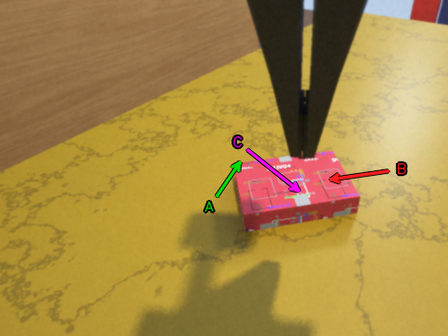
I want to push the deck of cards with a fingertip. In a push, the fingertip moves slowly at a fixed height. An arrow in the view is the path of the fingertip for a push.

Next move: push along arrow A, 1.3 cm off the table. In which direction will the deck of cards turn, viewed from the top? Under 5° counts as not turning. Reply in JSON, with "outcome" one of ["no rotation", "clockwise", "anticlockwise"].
{"outcome": "clockwise"}
